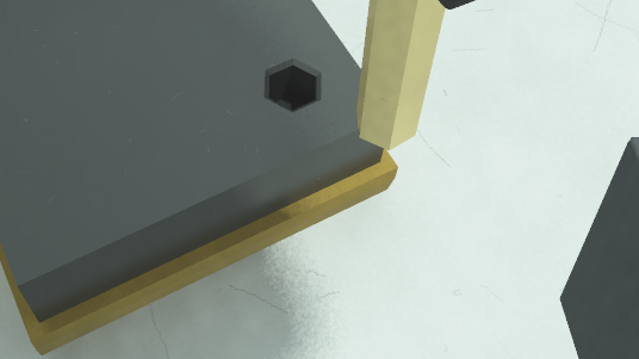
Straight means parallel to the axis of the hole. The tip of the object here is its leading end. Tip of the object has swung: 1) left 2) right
2
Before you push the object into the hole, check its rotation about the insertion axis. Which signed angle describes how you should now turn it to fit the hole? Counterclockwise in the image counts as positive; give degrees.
-4°
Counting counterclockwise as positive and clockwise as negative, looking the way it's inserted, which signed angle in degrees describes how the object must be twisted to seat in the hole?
-4°
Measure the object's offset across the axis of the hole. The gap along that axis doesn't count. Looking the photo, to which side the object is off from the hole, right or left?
Right
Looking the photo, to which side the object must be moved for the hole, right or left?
Left
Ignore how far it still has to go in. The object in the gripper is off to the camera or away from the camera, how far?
To the camera, 19.1 mm.
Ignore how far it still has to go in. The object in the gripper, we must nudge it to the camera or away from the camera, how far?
Away from the camera, 19.1 mm.
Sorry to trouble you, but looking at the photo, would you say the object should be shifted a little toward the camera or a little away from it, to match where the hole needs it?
away
